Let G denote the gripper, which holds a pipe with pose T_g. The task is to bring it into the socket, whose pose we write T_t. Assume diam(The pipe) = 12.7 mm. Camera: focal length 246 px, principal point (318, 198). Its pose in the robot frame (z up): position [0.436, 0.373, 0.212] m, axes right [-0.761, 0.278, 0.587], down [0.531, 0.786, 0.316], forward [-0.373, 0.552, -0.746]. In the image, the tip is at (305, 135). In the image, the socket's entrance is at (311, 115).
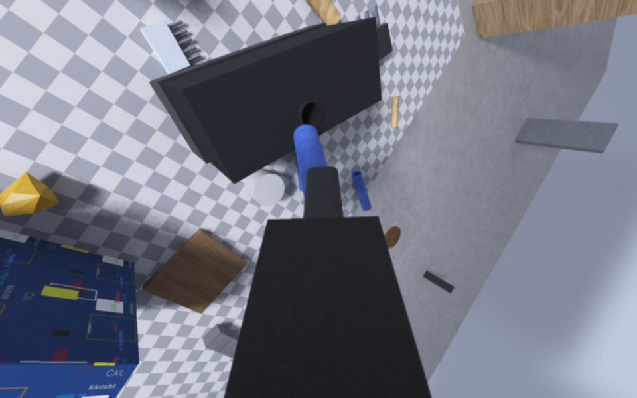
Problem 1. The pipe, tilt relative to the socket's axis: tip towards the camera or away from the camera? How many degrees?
21 deg away
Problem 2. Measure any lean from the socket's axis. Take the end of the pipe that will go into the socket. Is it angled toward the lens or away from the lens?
Away from the lens
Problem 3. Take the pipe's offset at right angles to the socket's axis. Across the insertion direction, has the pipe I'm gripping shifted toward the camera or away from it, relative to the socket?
It has shifted toward the camera.
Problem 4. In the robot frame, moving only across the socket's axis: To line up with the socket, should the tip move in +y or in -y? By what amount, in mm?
4 mm -y
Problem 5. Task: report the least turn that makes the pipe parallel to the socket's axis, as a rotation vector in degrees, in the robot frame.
[9, -31, 2]
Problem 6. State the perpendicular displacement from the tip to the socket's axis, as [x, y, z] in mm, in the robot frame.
[-12.7, -4.4, 0.3]
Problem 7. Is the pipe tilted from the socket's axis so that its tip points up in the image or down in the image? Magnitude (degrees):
25 deg up
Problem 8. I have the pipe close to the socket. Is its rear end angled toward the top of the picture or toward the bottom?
Bottom
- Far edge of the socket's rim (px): (320, 118)
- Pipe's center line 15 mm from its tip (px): (309, 152)
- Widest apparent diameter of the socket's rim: 25 px
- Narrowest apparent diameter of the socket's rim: 19 px
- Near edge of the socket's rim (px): (302, 112)
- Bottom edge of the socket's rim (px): (308, 127)
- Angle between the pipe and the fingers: 12 deg
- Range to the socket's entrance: 14.4 cm
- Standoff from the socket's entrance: 10 mm
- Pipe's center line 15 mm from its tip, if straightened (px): (323, 142)
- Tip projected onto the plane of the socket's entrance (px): (295, 132)
